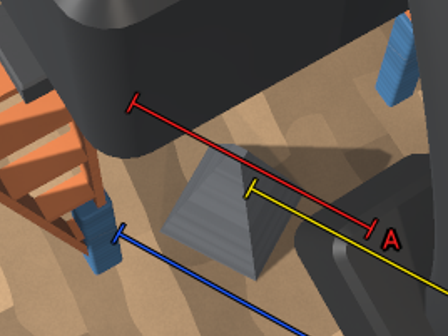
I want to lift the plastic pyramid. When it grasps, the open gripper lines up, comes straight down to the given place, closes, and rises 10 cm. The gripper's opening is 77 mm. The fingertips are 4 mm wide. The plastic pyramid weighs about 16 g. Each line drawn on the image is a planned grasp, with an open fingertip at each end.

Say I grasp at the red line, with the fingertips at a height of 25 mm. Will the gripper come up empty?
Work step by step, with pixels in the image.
Open fingertips: [132, 102] and [371, 228]
Way in: clear.
The fingers overlap it by 14 mm from their tips.
Width at the pads: 15 mm
Once gripped, the pads press on it about 15° from head-on.
Weight: about 16 g
Center of mass: [233, 195], 6 mm horizontally from the middle of where it's gripped
The pads can hold that.
Answer: No
